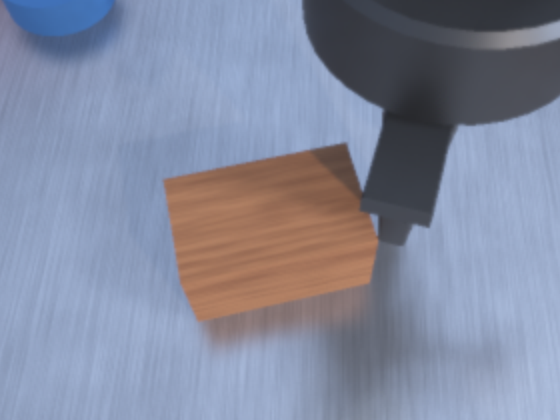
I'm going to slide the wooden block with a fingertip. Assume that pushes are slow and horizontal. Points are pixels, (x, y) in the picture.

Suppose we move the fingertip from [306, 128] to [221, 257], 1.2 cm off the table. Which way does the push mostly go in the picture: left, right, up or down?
down

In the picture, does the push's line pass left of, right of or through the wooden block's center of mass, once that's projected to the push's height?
Left of it

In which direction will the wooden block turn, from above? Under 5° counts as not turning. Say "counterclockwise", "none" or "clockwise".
counterclockwise
